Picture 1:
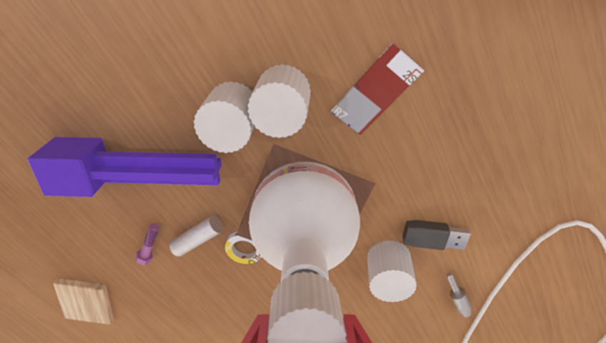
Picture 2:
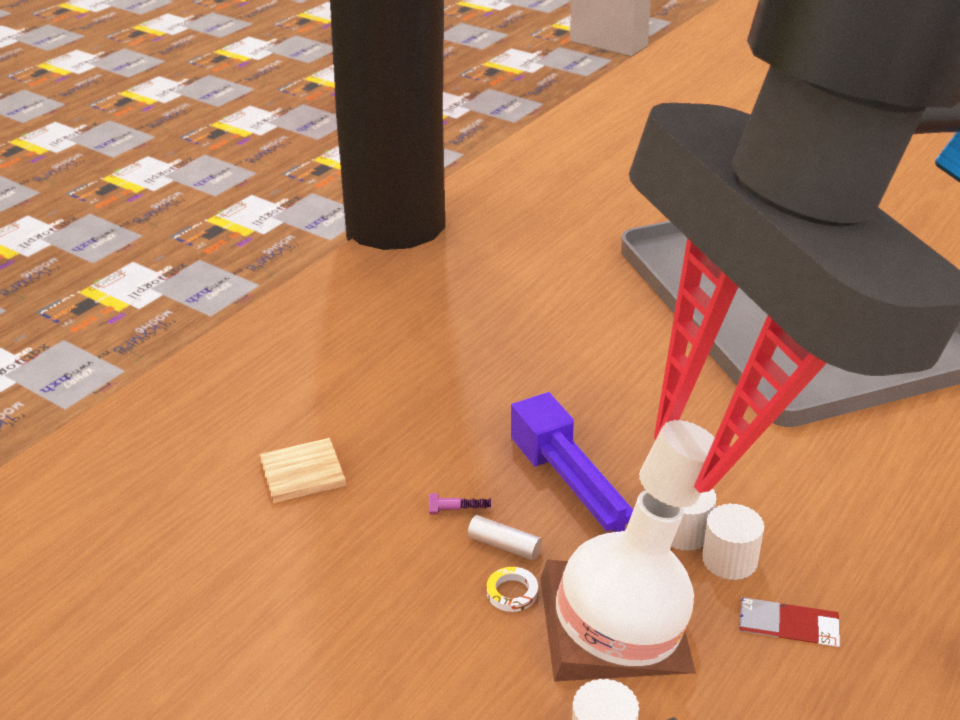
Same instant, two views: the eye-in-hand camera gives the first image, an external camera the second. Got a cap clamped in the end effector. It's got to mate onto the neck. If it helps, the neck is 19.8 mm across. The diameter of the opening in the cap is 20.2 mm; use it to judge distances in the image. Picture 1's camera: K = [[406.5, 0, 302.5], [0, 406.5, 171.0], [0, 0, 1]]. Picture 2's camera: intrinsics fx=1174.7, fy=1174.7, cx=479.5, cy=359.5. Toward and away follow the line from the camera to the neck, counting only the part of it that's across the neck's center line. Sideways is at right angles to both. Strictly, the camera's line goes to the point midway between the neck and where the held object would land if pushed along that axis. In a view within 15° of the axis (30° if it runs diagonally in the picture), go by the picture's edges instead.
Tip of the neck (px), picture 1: x=304, y=285
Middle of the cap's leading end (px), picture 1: x=305, y=302
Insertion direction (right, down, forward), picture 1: [0.00, -0.36, 0.93]
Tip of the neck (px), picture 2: x=661, y=504
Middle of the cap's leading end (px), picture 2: x=668, y=485
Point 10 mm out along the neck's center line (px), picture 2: x=668, y=486
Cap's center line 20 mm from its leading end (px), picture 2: x=688, y=448
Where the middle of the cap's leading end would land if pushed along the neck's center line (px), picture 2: x=661, y=504
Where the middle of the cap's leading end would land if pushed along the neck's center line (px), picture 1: x=304, y=285
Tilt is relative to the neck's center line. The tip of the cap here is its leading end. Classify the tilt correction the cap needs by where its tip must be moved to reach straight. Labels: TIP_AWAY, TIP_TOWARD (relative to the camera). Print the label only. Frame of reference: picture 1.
TIP_TOWARD
